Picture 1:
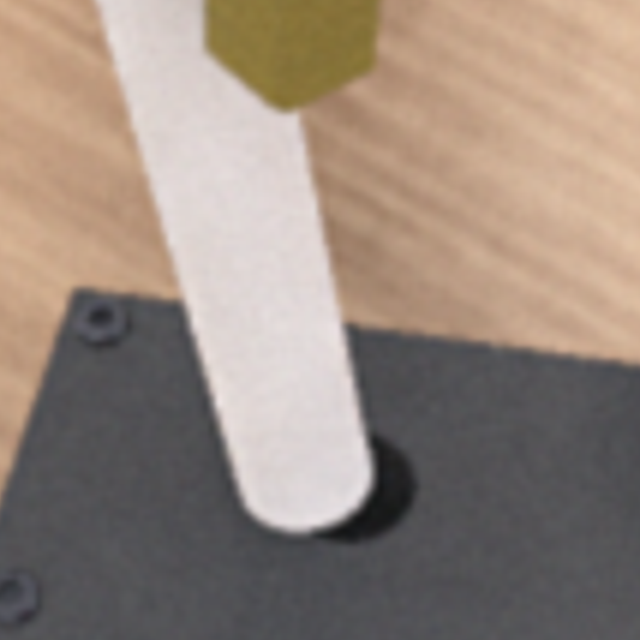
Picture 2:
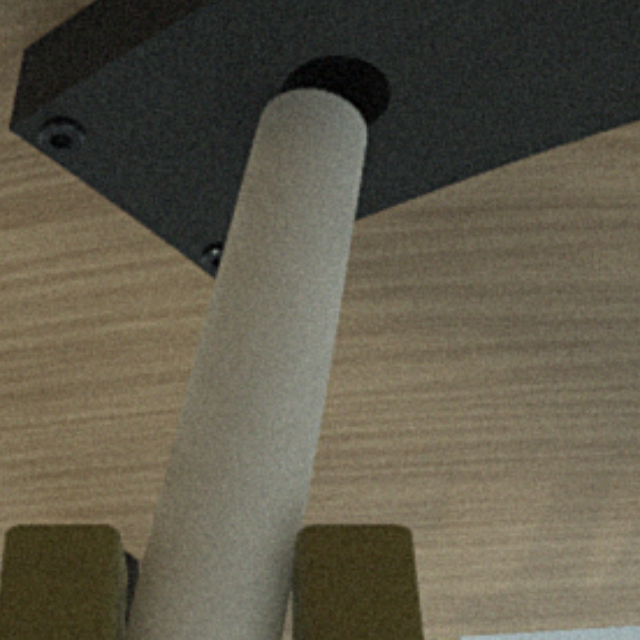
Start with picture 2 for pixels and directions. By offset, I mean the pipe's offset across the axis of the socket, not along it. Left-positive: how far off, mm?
3.7 mm
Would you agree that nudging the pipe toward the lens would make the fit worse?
No
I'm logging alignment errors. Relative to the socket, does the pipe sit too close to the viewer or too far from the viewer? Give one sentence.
It sits too far from the viewer.
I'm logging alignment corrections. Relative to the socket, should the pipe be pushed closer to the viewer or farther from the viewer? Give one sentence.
It should be pushed closer to the viewer.
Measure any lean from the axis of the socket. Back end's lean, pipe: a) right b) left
b
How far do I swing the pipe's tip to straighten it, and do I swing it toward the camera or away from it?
7°, toward the camera
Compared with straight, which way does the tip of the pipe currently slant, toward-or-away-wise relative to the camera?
Away from the camera
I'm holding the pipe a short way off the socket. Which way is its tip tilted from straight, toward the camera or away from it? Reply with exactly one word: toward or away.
away
